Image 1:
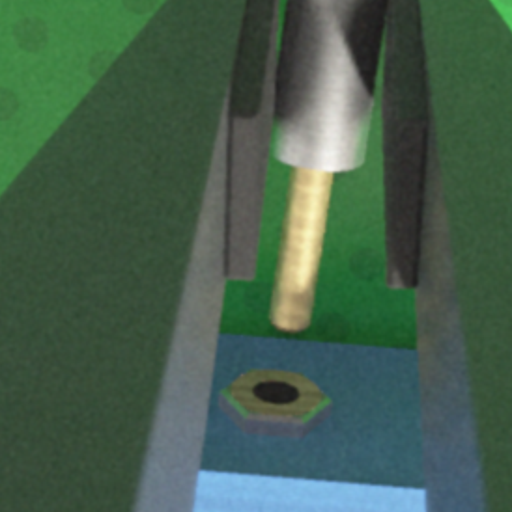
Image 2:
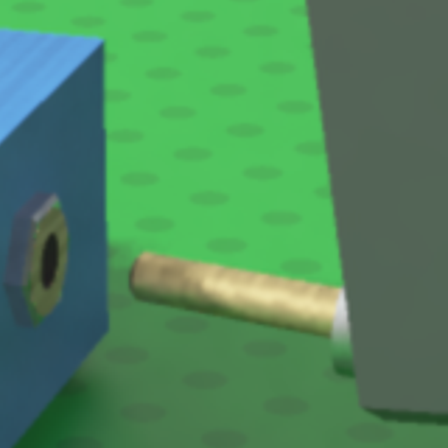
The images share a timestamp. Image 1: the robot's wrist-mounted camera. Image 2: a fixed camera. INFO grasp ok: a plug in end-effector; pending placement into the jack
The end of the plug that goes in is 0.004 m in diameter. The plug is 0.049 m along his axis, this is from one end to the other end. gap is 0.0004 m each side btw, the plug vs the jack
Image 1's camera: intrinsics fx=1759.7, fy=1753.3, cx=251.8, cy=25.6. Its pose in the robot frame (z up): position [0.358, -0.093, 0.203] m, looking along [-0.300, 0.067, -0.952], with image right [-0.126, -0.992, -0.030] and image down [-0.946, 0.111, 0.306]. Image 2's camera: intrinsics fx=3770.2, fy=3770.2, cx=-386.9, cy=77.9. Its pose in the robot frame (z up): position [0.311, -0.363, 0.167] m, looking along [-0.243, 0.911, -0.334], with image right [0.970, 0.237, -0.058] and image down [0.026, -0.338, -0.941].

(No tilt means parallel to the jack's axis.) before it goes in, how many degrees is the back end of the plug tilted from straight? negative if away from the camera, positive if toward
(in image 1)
-3.0°
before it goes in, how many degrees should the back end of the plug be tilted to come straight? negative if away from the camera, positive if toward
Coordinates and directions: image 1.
+3.0°
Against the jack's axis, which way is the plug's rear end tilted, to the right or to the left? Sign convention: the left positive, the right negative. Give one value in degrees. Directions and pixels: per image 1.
-2.8
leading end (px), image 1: (288, 325)
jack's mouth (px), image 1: (276, 392)
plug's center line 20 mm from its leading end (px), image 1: (317, 133)
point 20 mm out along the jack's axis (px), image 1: (293, 207)
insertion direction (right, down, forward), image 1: [-0.08, 0.95, 0.31]
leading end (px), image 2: (134, 275)
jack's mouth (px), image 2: (49, 261)
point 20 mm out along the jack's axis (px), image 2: (288, 290)
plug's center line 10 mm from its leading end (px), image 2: (253, 297)
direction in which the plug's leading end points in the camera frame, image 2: [-0.88, -0.16, 0.45]
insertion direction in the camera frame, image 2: [-0.90, -0.09, 0.42]
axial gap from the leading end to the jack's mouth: 7 mm
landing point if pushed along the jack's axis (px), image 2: (46, 264)
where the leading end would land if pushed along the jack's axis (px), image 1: (282, 393)
